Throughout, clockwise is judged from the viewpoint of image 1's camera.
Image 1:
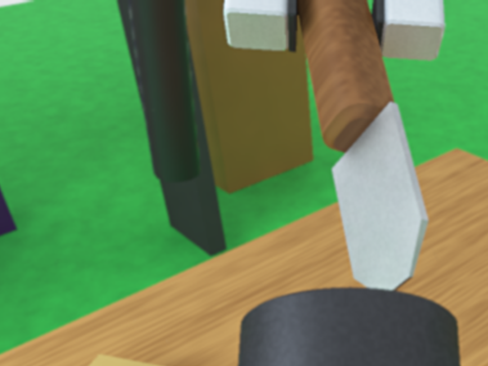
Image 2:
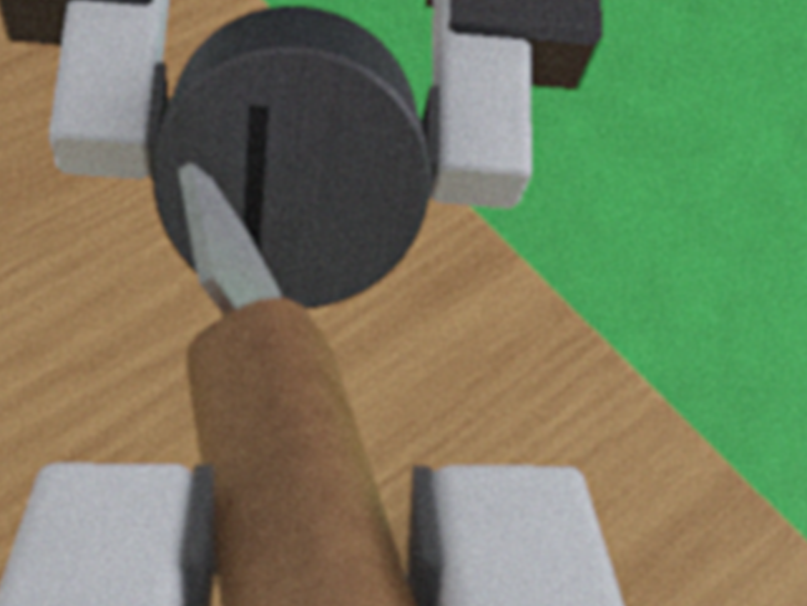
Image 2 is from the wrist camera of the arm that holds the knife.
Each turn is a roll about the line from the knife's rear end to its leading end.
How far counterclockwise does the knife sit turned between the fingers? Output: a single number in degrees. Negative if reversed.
-29
